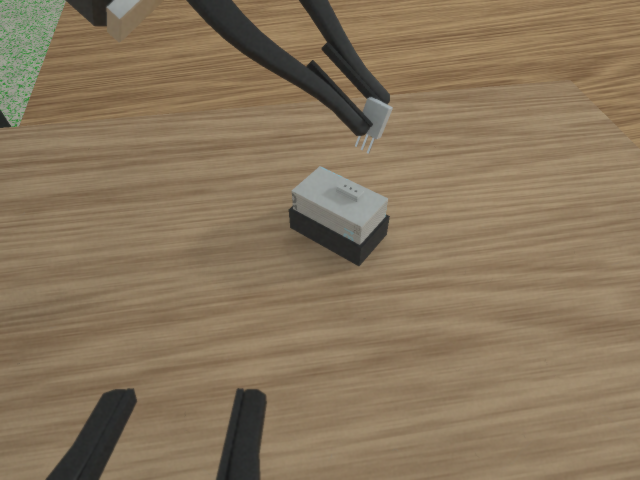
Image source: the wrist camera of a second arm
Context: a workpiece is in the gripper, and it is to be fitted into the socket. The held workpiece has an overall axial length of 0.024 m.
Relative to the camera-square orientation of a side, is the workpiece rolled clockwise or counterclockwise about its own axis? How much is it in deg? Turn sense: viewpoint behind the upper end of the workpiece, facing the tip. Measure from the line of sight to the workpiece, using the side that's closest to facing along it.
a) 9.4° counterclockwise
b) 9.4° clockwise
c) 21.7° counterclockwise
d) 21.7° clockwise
d
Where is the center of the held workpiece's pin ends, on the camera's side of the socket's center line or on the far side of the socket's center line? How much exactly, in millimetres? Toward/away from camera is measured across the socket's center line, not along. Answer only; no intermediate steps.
Camera's side, 2.9 mm
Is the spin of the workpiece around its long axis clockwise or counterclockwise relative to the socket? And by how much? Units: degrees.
Counterclockwise, 0.1°
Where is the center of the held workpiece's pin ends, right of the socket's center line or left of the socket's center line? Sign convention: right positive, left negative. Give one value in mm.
+4.5
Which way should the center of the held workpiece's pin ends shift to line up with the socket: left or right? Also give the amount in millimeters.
Left, 4.5 mm
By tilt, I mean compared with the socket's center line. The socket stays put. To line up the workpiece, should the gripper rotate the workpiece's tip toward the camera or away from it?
Rotate the tip 13.8° away from the camera.
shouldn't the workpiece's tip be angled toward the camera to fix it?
no
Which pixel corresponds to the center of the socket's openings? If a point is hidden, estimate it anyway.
(350, 188)
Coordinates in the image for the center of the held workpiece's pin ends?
(362, 149)
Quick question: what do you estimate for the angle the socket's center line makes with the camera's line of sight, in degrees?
48.1°
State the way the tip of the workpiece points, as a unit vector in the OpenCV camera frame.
[-0.29, 0.76, 0.58]
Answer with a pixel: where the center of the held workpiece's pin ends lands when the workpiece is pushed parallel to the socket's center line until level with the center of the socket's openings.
(358, 192)
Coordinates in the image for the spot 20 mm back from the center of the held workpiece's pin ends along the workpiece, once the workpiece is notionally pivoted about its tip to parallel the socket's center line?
(364, 113)
